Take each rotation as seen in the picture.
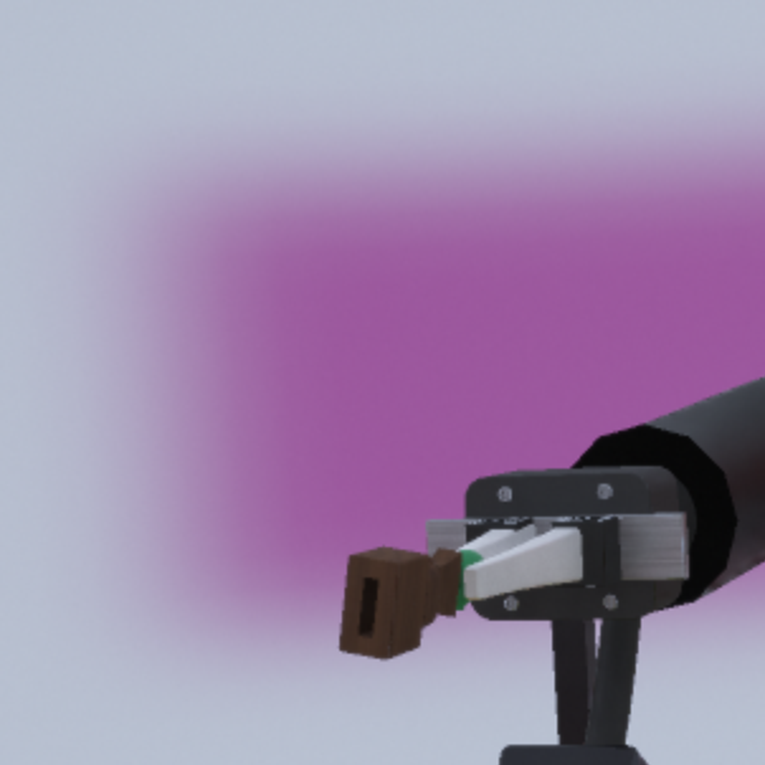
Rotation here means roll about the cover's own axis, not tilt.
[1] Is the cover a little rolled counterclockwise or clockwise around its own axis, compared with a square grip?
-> clockwise
